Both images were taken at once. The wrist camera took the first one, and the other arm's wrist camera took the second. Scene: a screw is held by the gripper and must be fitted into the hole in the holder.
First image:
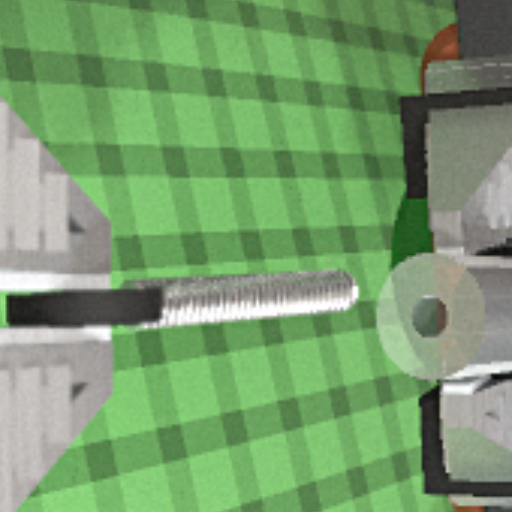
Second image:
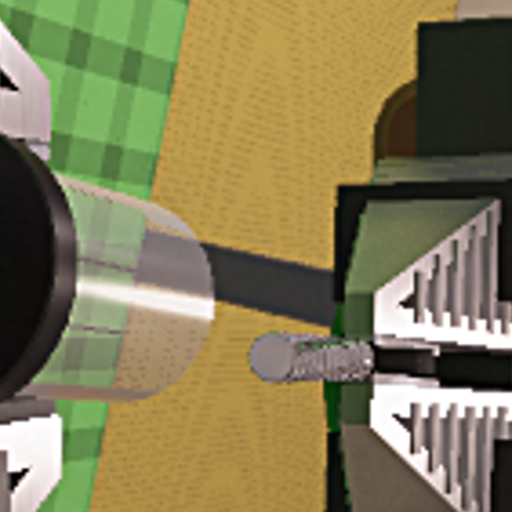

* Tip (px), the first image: (342, 290)
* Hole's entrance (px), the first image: (429, 316)
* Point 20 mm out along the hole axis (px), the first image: (342, 319)
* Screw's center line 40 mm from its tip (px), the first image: (51, 309)
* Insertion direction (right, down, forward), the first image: [0.66, -0.01, 0.75]
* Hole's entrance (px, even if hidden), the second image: (122, 300)
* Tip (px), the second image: (271, 357)
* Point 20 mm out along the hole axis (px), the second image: (227, 319)
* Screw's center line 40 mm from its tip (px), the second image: (374, 359)
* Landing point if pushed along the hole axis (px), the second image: (151, 341)
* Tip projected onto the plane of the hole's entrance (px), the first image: (448, 291)
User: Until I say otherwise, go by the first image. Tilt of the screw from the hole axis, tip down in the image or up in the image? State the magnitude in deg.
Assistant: Up, 2°
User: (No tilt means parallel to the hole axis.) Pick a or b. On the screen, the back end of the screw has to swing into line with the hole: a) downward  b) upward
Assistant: b
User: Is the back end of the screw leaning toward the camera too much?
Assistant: No
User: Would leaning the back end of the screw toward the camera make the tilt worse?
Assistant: No
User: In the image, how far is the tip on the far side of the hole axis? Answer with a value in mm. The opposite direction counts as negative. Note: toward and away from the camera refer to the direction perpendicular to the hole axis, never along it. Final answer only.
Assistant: -2.9
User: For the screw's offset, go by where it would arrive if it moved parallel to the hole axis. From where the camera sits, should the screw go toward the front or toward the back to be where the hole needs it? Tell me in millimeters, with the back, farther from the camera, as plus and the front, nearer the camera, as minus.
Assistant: +2.9 mm
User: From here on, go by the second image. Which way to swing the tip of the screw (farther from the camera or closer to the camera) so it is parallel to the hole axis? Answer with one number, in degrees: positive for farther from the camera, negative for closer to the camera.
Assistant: 6
